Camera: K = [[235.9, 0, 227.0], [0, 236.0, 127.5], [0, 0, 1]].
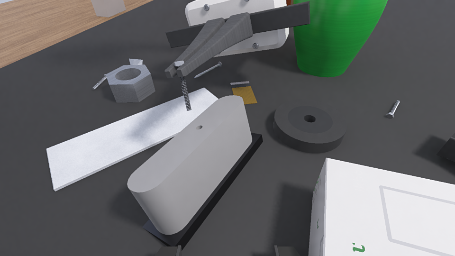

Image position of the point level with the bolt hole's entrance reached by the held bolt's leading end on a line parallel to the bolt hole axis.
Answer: (197, 130)

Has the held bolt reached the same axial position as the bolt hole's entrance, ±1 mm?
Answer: no

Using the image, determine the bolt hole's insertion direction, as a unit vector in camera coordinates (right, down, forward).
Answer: [0.24, 0.81, 0.53]

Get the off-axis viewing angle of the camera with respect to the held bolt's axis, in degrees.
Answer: 78.7

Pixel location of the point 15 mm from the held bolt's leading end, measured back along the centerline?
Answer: (183, 83)

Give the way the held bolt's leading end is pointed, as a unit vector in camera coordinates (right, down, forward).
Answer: [0.16, 0.94, 0.29]

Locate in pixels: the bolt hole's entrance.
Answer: (199, 127)

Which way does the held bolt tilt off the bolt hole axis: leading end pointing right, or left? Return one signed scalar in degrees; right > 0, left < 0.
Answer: -8.8

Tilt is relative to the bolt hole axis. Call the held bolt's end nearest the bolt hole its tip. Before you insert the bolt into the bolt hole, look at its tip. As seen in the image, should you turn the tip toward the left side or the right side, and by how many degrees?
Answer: The right side, 8.8 degrees

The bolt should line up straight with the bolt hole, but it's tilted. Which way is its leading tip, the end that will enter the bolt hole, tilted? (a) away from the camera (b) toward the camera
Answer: b

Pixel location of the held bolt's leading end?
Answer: (189, 110)

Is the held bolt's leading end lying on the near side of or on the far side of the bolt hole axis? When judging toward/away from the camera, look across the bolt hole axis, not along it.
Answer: near side

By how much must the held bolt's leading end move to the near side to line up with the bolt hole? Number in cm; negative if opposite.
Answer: -0.26

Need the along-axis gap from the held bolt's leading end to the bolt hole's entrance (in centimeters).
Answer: 1.43

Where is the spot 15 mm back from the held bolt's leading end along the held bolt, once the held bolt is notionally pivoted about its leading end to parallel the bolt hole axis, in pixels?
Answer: (179, 86)

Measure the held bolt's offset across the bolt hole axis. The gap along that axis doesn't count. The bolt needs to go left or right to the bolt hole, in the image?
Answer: Right

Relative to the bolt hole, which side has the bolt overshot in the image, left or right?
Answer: Left
